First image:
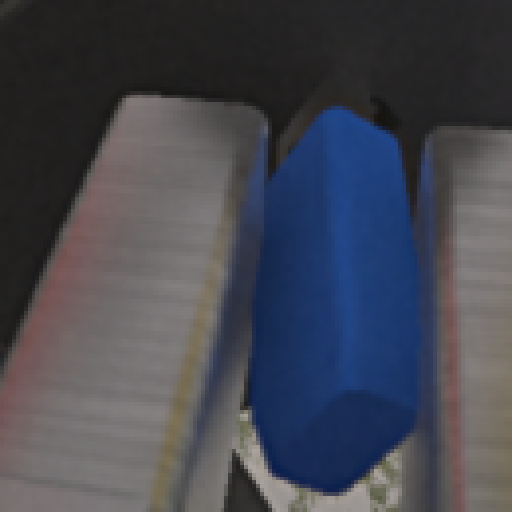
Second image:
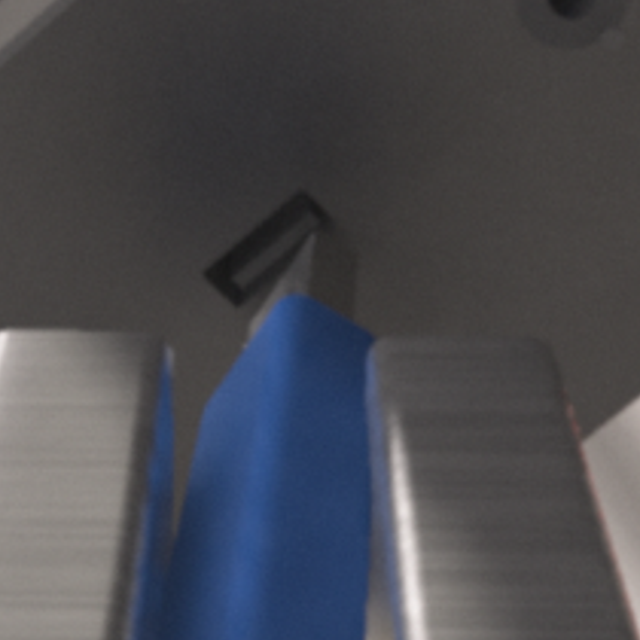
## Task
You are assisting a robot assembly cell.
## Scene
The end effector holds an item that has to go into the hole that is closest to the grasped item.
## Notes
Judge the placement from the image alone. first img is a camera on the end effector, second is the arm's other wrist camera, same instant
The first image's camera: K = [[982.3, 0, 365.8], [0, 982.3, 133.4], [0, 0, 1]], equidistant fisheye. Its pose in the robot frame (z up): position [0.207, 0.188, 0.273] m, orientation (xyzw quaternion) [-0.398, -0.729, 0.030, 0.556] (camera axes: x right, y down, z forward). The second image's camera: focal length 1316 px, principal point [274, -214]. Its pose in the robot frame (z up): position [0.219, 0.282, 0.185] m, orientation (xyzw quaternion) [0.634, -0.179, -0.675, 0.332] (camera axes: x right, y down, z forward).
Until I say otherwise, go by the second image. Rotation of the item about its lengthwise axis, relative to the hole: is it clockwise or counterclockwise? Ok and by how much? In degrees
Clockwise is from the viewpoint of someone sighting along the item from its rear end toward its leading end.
17 deg counterclockwise
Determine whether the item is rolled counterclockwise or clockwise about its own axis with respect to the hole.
Counterclockwise
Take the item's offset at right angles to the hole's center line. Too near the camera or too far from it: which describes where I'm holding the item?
Too far from it.
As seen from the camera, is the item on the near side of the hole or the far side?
far
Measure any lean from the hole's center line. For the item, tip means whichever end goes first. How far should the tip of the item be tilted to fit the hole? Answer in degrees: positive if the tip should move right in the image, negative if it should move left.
-8°
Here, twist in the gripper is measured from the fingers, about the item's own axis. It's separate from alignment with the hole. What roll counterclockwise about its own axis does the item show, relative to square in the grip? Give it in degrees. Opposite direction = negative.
-29
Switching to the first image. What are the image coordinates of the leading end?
[322, 111]
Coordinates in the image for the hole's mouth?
[347, 136]
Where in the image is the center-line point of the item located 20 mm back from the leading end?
[328, 222]
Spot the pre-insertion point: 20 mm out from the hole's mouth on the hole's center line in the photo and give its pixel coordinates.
[330, 247]
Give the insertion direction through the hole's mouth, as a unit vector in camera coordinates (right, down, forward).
[0.07, -0.55, 0.84]
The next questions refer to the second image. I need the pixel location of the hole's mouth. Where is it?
[269, 249]
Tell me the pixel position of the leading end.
[303, 289]
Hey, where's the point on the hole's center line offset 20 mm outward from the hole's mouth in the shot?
[276, 401]
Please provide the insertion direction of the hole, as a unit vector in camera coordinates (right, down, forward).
[-0.03, -0.22, 0.97]
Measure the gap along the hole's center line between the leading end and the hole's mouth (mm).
0.9
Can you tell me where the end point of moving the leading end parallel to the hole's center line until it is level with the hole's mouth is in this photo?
[303, 283]
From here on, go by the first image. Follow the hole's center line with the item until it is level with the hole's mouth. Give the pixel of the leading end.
[322, 107]
